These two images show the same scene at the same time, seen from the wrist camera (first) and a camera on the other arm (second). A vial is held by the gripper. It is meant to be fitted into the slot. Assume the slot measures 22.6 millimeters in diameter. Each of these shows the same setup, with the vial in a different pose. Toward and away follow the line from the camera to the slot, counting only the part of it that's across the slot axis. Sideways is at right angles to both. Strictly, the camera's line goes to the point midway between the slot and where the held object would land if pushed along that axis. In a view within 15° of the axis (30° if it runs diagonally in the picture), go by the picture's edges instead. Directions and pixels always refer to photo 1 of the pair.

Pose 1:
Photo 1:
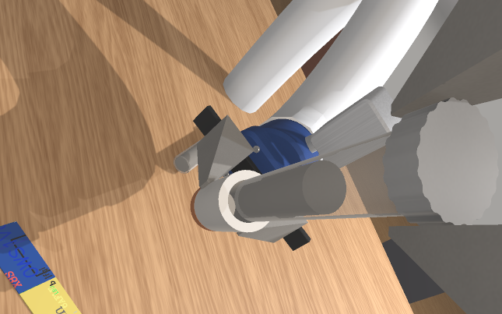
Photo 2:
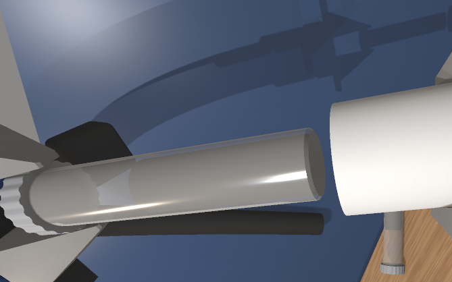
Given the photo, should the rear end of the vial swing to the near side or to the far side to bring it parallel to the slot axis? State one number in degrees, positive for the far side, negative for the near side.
0.0
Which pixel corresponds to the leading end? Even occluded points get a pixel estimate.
[254, 200]
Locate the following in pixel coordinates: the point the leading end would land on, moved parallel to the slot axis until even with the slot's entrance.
[248, 201]

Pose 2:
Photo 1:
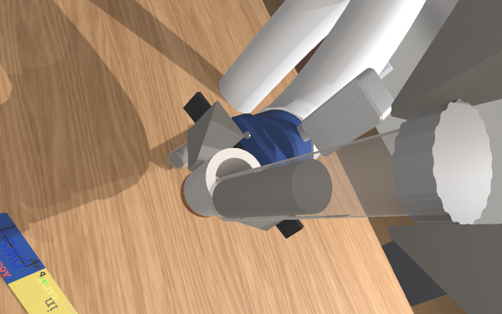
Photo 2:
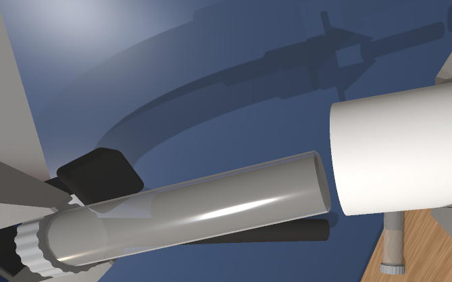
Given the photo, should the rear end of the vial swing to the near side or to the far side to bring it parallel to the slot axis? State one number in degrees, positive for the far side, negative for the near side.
-7.5
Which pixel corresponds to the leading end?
[228, 199]
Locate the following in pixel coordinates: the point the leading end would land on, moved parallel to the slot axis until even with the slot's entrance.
[222, 200]

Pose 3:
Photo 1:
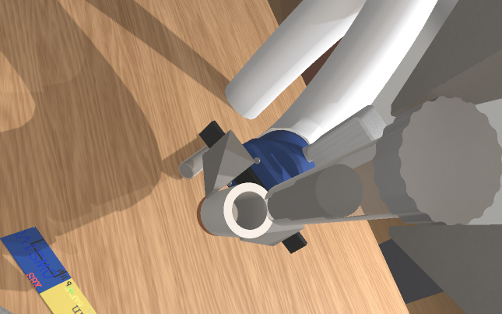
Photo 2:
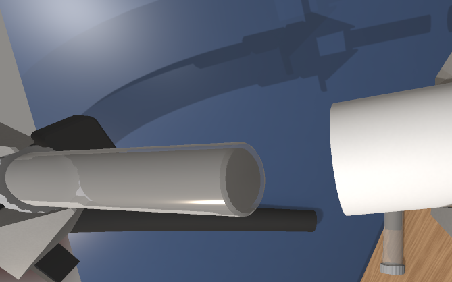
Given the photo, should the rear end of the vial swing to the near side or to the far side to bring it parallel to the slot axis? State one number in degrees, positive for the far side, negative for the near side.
+9.7
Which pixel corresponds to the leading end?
[283, 205]
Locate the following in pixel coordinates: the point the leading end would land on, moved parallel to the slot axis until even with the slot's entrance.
[260, 207]

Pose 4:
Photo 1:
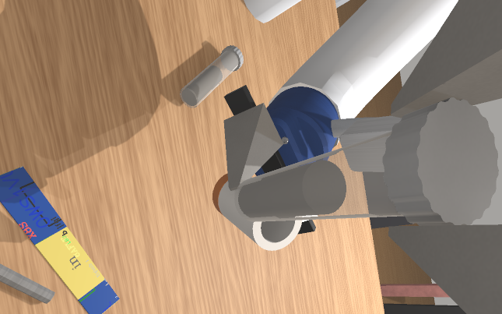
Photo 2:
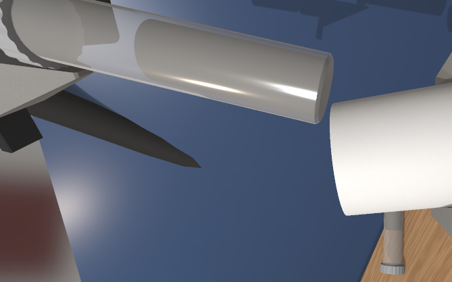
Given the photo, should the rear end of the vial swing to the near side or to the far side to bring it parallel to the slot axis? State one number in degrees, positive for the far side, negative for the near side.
+14.9
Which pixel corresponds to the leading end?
[254, 200]
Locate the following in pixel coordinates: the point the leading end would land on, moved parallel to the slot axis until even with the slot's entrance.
[250, 198]

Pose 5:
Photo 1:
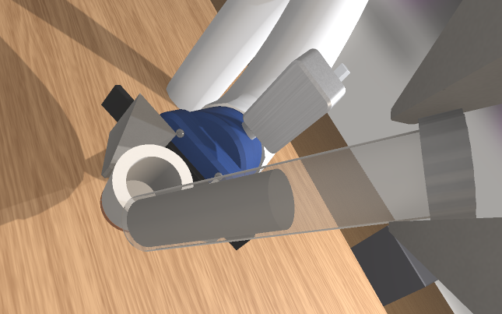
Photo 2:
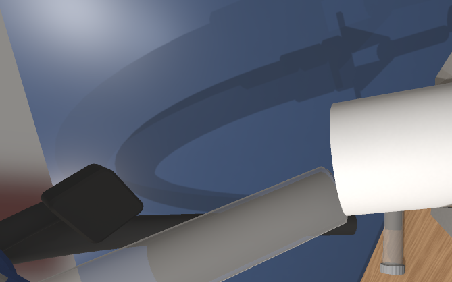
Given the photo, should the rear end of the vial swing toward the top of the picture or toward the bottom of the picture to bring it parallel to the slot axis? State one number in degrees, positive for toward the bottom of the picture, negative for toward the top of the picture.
+4.2
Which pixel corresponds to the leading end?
[143, 223]
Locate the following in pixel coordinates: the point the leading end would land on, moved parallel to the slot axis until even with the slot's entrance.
[140, 225]
